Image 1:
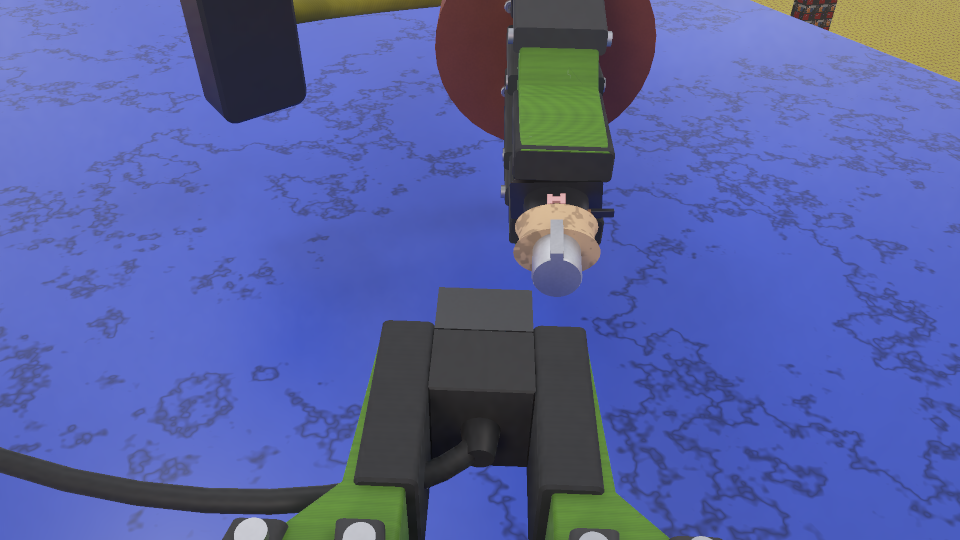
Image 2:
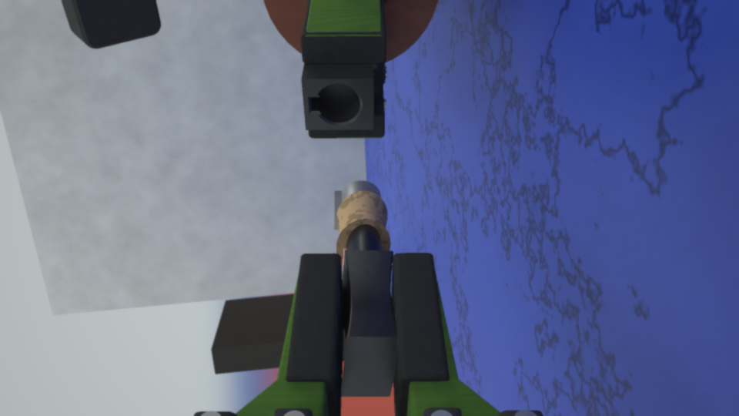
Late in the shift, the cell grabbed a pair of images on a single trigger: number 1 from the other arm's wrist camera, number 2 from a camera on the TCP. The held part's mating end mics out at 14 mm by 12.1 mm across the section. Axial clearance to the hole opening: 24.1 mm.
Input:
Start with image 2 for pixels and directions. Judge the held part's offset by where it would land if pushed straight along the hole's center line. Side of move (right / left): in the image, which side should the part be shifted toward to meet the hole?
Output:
Left

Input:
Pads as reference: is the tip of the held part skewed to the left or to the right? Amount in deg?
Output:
2° left

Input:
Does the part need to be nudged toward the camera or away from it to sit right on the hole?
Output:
Toward it

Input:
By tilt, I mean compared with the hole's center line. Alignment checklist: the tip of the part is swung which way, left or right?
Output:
left

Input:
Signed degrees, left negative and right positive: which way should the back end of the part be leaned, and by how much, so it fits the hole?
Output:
-2°

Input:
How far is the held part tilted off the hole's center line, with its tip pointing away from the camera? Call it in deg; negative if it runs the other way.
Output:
-3

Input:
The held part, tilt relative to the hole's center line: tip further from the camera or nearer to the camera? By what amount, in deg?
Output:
3° nearer

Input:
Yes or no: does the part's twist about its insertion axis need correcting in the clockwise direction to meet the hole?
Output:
No
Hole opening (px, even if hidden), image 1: (484, 328)
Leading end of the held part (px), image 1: (556, 278)
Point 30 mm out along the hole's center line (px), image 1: (487, 238)
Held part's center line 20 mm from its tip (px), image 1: (556, 230)
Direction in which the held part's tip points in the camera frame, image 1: [-0.09, 0.61, -0.79]
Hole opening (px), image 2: (338, 105)
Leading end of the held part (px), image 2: (360, 194)
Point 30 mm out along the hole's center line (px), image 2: (334, 160)
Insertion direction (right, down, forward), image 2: [0.00, -0.64, 0.77]
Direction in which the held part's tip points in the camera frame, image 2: [-0.04, -0.67, 0.74]
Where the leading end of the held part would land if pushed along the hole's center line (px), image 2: (360, 149)
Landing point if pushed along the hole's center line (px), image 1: (562, 354)

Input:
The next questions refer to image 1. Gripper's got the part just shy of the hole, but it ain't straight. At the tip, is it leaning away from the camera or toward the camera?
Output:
Toward

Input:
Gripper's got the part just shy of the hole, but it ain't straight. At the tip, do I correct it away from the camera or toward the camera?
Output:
Away

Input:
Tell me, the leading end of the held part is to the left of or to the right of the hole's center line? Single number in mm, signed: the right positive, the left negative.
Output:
16.4
